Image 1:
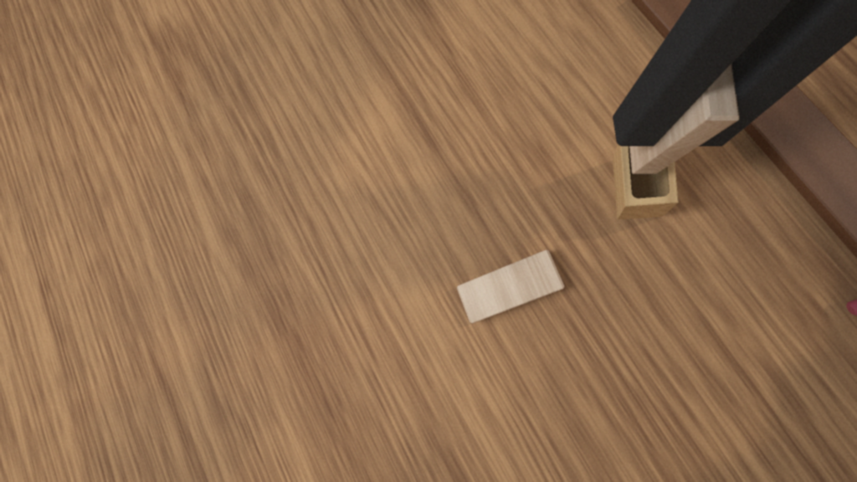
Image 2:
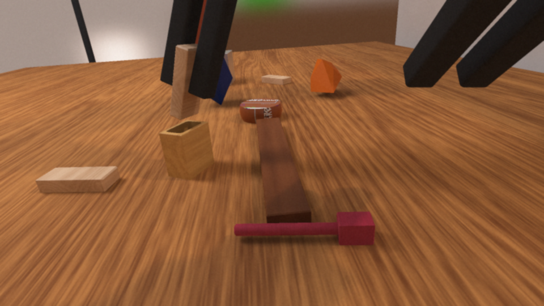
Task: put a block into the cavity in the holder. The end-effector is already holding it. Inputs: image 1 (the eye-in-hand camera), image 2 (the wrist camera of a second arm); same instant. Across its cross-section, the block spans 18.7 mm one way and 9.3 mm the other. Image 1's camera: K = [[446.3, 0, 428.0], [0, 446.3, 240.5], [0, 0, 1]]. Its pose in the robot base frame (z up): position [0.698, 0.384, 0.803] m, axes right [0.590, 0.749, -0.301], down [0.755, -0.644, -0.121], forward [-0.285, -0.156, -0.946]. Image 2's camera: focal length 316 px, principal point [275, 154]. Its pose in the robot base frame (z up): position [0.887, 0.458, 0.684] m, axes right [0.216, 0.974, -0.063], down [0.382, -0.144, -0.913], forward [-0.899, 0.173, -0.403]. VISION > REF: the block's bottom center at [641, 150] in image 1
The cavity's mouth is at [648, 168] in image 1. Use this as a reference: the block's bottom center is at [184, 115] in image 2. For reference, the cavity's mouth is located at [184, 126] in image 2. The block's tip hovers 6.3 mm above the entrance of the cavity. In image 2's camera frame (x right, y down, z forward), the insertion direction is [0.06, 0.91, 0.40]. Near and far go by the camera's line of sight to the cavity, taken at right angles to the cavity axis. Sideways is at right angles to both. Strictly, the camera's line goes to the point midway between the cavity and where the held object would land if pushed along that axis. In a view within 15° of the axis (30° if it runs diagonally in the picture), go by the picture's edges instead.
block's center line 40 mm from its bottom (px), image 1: [707, 97]
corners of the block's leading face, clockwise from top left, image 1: [628, 129], [649, 129], [654, 172], [632, 172]
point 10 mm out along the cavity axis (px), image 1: [653, 161]
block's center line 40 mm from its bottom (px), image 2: [191, 55]
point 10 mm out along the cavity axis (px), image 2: [181, 112]
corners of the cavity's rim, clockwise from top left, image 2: [164, 131], [187, 121], [202, 122], [180, 133]
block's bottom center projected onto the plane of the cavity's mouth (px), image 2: [186, 124]
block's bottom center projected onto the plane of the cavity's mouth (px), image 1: [638, 155]

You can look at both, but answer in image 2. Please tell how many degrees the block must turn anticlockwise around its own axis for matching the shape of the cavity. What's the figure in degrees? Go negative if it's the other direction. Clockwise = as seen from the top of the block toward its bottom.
0.5

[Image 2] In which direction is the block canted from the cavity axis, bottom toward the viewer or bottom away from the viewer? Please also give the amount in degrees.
away, 10.0 degrees

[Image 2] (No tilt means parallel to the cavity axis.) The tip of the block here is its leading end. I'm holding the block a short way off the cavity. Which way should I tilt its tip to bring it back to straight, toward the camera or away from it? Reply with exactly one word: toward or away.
toward

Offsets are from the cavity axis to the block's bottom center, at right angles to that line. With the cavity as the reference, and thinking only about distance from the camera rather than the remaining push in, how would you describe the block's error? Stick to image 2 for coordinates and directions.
Further from the camera than the target

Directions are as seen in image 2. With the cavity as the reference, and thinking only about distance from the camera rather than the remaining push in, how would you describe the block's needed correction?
Closer to the camera

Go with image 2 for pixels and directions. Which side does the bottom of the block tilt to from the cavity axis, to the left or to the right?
left

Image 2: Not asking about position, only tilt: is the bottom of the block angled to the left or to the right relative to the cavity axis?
left

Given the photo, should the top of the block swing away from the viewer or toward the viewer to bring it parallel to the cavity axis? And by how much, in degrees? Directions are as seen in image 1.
toward, 11.7 degrees

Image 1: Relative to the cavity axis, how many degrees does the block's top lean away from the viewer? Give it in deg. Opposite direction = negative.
11.7

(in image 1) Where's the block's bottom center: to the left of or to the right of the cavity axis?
left
